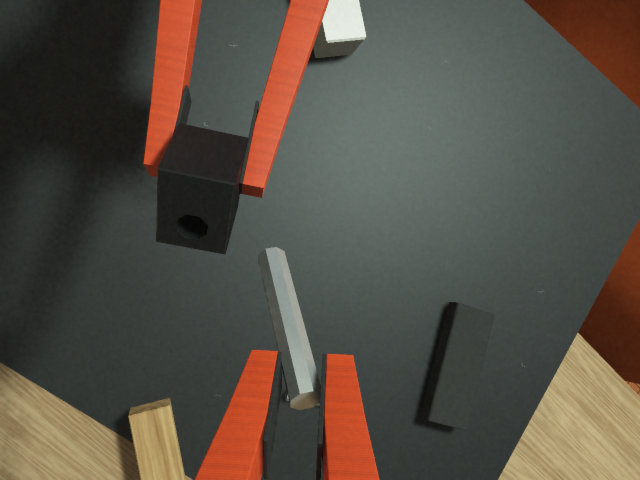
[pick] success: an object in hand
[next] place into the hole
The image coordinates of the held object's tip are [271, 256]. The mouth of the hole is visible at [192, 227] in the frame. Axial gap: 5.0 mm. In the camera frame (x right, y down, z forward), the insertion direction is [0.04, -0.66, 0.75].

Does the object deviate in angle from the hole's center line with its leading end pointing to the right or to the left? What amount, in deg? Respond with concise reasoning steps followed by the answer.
Leading end at [271, 256]
30 mm back along its center line: [295, 357]
If it were straight, that would be at [255, 353]
The difference has a component of 40.7 px to the right
At about 4.66 px/mm, that's 40.7 / 4.66 = 8.7 mm
Its rear end leans asin(8.7 / 30) = 17° that way, so its leading end points to the left
Final answer: Left, 17°
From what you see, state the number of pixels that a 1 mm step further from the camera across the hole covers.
2.9
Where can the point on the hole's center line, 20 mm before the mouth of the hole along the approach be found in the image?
[172, 283]
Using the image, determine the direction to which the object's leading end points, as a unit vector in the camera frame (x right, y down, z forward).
[-0.24, -0.70, 0.67]
